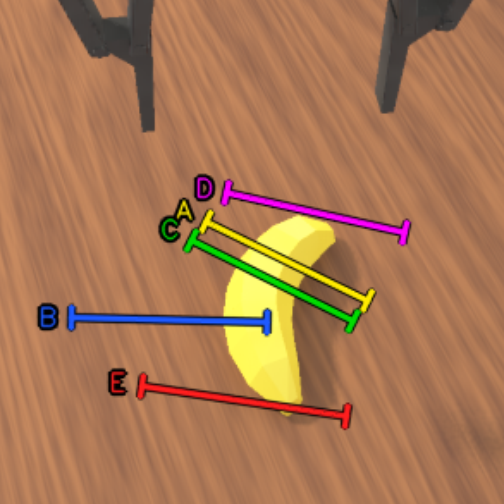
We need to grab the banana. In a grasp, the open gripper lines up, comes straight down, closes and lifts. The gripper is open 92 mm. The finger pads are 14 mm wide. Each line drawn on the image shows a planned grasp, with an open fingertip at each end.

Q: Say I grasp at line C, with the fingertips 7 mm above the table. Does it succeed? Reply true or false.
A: true
